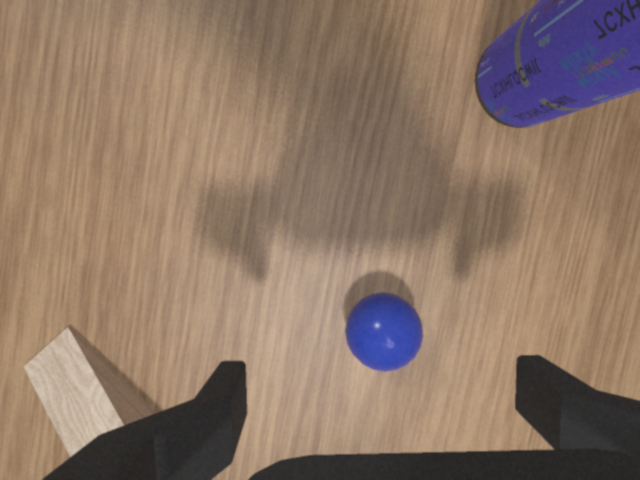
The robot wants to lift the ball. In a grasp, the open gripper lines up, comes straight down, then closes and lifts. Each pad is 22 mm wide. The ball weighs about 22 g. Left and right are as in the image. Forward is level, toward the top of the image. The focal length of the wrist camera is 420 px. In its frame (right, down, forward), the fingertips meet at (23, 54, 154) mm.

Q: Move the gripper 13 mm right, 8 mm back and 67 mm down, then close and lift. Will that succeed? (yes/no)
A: yes

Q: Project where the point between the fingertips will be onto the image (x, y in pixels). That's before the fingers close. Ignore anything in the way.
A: (385, 345)

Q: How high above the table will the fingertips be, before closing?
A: 25 mm

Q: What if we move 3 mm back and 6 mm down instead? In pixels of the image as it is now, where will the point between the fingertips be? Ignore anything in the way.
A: (379, 388)

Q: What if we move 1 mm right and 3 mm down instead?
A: (381, 382)

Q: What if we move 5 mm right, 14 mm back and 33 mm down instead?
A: (381, 384)

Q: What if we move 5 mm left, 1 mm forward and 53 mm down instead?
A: (353, 335)

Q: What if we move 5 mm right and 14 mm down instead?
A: (387, 370)

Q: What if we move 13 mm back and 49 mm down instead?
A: (364, 367)

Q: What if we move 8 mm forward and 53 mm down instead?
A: (364, 323)

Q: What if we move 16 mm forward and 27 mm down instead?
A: (371, 323)
